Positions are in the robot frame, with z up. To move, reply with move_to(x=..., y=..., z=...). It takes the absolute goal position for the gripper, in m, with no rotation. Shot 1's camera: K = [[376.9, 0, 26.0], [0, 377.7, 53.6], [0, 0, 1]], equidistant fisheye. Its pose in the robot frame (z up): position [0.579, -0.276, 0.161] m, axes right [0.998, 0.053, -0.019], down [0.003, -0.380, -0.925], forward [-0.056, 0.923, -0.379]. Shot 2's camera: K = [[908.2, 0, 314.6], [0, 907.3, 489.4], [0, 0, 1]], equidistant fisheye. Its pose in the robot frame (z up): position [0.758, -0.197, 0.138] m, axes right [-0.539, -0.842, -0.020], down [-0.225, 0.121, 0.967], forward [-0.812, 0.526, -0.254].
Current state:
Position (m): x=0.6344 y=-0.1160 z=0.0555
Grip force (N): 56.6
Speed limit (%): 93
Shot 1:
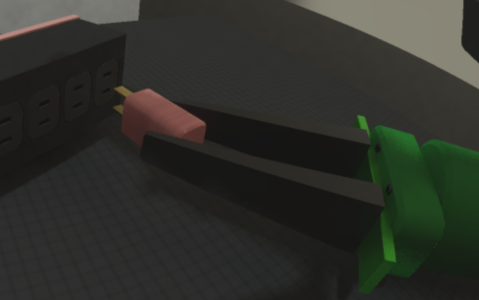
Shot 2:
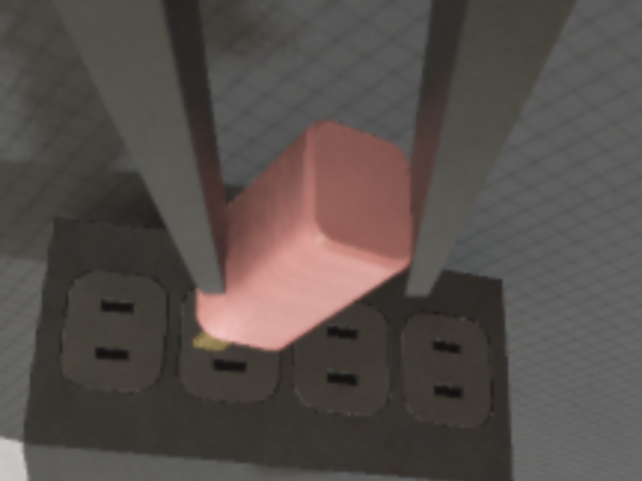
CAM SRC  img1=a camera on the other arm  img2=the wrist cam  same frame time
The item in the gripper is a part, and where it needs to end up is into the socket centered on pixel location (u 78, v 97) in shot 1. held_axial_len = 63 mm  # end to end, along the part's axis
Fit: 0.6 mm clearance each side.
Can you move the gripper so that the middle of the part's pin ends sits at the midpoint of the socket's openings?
move_to(x=0.6119, y=-0.1047, z=0.0497)

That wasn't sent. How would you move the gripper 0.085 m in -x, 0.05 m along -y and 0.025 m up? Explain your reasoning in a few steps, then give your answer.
Now at x=0.6344 y=-0.1160 z=0.0555
Move by x=-0.0850 y=-0.0500 z=0.0250
x: 0.6344 - 0.0850 = 0.5494
y: -0.1160 - 0.0500 = -0.1660
z: 0.0555 + 0.0250 = 0.0805
Final answer: move_to(x=0.5494, y=-0.1660, z=0.0805)
